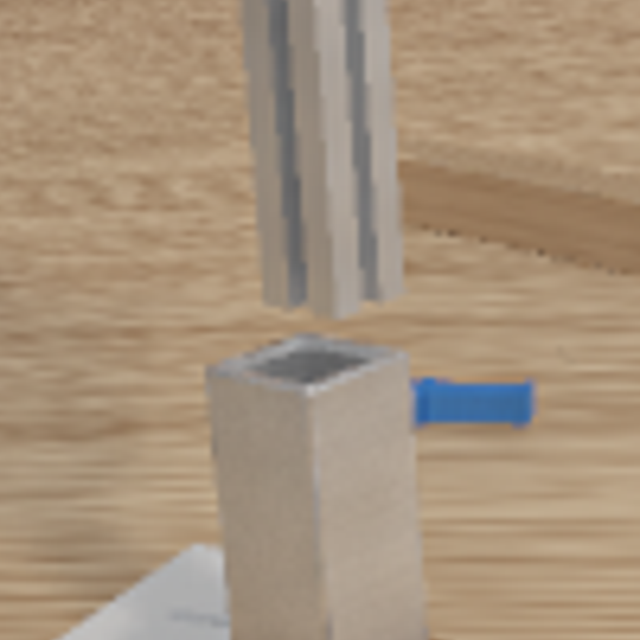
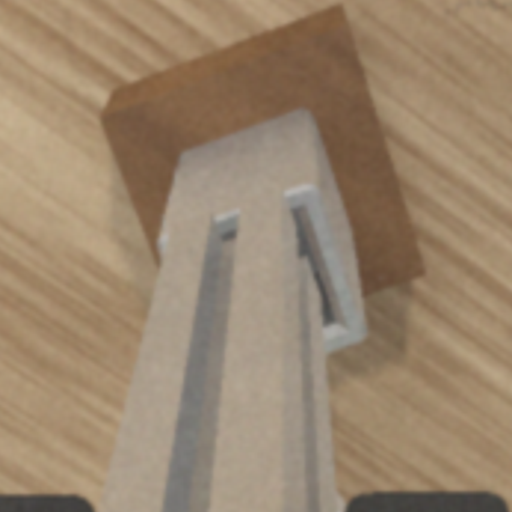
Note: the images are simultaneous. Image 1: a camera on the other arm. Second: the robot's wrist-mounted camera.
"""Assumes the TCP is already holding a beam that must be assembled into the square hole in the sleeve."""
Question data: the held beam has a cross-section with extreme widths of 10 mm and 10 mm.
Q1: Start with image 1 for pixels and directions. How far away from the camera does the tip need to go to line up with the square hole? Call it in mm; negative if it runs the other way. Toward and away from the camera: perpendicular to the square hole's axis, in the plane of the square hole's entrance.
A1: 4
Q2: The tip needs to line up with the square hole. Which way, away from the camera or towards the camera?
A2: Away
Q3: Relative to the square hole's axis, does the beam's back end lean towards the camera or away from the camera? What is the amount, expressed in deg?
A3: Towards, 0.8°
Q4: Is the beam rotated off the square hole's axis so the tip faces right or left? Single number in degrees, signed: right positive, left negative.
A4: -0.5
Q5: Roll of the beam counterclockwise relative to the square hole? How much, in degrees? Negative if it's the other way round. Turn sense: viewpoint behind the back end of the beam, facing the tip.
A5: 0.1
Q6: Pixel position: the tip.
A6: (334, 299)
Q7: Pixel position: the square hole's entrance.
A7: (306, 359)
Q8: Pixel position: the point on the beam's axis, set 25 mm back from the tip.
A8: (317, 53)
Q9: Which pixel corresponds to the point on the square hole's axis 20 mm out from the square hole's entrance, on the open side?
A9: (290, 167)
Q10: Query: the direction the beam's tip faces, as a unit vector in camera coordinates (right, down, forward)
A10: [0.07, 0.91, 0.42]
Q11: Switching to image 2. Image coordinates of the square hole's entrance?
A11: (263, 291)
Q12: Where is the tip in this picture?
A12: (246, 261)
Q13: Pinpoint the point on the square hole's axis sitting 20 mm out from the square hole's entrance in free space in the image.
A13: (261, 363)
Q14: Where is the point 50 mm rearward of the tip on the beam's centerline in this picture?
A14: (230, 479)
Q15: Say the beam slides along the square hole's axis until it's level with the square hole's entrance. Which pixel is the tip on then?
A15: (247, 240)
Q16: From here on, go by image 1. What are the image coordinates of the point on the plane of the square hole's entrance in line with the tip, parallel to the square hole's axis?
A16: (339, 366)
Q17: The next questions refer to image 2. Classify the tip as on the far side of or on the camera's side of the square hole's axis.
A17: Camera's side
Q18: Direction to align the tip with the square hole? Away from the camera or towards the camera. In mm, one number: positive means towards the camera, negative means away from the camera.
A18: -5
